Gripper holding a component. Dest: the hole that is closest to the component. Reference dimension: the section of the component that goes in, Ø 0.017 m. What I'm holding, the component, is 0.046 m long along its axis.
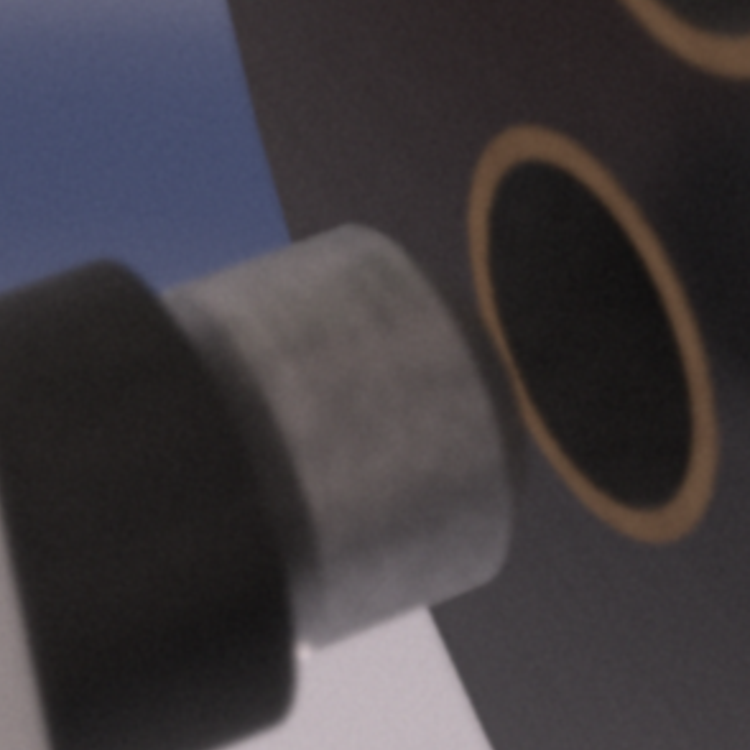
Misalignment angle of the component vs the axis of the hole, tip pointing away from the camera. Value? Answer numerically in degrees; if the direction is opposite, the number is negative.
0
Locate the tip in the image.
(457,385)
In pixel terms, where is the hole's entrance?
(585,335)
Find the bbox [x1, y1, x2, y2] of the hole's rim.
[485, 157, 694, 512]
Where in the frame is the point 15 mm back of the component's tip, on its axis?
(159,501)
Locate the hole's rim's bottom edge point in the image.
(656,511)
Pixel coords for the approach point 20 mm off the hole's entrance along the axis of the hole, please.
(195,485)
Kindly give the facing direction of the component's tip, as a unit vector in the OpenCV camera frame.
[0.90, -0.31, 0.30]
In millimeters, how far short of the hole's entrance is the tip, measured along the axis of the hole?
6.8 mm
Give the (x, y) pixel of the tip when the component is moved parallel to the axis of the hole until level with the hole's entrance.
(585,336)
